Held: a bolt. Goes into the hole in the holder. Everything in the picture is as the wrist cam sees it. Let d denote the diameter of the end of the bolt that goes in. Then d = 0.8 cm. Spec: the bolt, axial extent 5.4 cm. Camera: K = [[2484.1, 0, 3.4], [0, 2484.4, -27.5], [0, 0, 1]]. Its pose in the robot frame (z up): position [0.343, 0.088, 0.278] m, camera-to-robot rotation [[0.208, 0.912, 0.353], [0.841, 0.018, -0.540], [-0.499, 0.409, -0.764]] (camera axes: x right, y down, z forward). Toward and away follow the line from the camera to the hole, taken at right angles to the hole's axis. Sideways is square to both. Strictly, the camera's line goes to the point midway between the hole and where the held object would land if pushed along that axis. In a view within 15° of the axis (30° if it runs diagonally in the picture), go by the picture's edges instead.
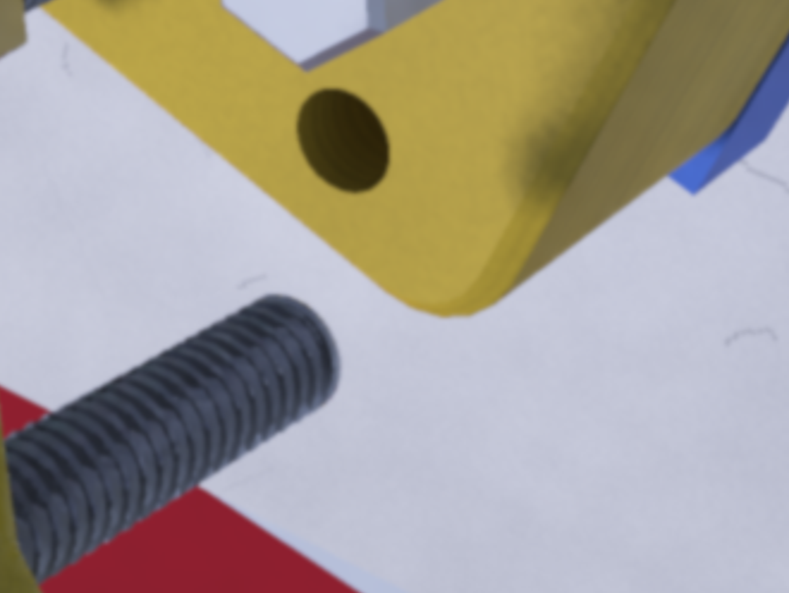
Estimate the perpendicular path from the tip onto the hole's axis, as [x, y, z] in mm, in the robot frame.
[-2.6, -13.4, -2.7]
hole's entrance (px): (342, 140)
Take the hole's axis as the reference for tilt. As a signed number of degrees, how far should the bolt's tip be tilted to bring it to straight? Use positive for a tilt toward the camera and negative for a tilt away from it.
+4°
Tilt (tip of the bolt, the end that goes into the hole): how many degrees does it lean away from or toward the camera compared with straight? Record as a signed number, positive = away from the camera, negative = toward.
4°
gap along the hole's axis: 26.3 mm
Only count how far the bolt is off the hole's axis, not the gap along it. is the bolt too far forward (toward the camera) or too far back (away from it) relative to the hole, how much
too far forward, 9.7 mm
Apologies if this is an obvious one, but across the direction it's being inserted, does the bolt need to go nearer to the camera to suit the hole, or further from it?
further
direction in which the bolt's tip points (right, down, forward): [0.65, -0.22, 0.73]
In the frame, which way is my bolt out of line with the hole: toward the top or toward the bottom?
bottom
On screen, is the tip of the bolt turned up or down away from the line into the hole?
down
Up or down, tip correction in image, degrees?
Up 3°
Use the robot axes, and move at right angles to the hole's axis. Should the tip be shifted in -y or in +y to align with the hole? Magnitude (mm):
-y, 13.4 mm
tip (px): (291, 351)
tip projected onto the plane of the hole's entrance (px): (508, 200)
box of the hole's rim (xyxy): [296, 88, 390, 193]
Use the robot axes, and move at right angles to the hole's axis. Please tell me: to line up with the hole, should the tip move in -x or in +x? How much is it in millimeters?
-x, 2.6 mm
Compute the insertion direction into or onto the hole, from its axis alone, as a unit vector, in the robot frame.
[0.11, 0.17, -0.98]
